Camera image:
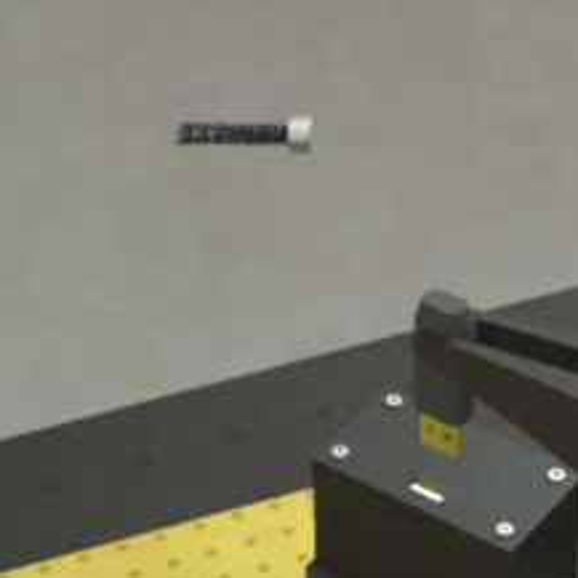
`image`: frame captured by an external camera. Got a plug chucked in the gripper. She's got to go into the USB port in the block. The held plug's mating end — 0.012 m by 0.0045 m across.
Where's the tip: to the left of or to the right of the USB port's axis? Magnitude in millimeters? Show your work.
Tip at [443, 445], USB port at [428, 488]
Gap along the axis ≈ 17.3 mm
Pushed straight in, it lands at [442, 493]
Its miss has a component of 14.1 px to the right
Scale that way ≈ 3.72 px/mm
Offset = 14.1 / 3.72 = 3.8 mm
Answer: right, 3.8 mm
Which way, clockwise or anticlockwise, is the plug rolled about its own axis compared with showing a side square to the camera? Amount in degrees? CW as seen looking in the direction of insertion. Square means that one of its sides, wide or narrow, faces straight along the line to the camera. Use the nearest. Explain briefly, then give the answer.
Across its tip, its midline runs from [424, 437] to [462, 453]
Square to the camera, that would run from [420, 445] to [466, 445]
So it's rolled about 34° clockwise
Answer: clockwise, 34°
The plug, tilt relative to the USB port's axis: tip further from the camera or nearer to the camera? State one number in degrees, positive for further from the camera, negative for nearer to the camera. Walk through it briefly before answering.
If it were straight, the plug would be seen about 48° from end-on
It's seen about 49° from end-on
Its back end leans 49 - 48 = 1° further from the camera, so its tip points nearer to the camera
Answer: -1
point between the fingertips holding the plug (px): [428, 327]
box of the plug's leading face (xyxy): [419, 432, 466, 458]
